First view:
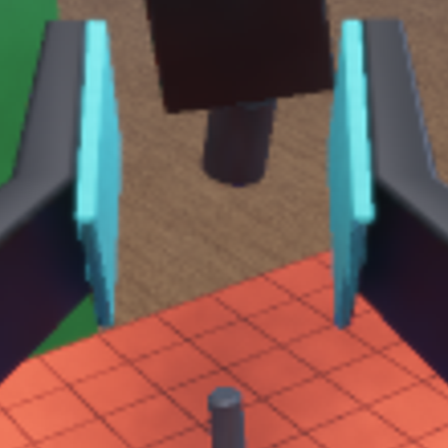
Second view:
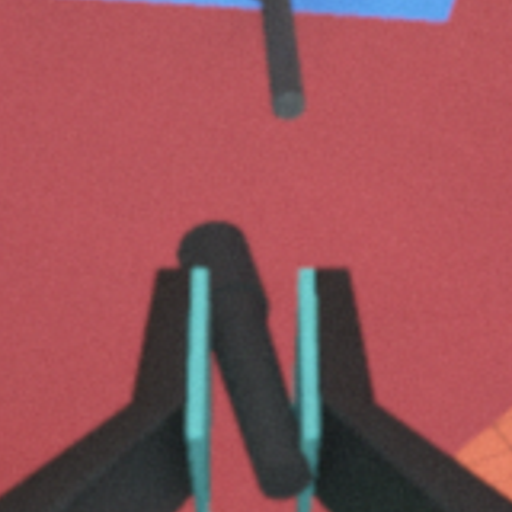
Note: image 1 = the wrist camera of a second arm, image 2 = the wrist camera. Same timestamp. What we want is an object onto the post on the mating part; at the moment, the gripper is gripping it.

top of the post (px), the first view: (224, 392)
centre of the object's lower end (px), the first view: (233, 170)
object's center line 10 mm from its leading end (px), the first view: (242, 110)
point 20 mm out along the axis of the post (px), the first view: (214, 270)
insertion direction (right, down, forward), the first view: [0.08, 0.91, 0.41]
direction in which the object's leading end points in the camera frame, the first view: [-0.12, 0.84, 0.54]
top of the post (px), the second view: (289, 110)
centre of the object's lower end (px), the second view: (211, 249)
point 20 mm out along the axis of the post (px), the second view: (301, 209)
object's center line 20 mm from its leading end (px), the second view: (244, 350)
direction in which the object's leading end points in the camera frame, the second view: [-0.20, -0.68, 0.71]
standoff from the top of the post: 30 mm
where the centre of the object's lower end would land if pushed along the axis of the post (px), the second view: (203, 95)
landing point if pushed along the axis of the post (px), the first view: (245, 346)
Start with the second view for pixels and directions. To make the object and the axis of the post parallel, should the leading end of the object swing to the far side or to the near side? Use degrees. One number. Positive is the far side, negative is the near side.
-11
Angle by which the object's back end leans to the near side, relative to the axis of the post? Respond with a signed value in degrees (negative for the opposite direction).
11
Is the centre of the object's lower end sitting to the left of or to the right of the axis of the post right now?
left
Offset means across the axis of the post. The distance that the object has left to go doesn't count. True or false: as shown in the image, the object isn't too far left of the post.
False
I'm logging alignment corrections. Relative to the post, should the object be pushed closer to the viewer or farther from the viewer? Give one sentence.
It should be pushed farther from the viewer.
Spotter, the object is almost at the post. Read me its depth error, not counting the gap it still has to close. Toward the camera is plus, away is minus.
+4 mm
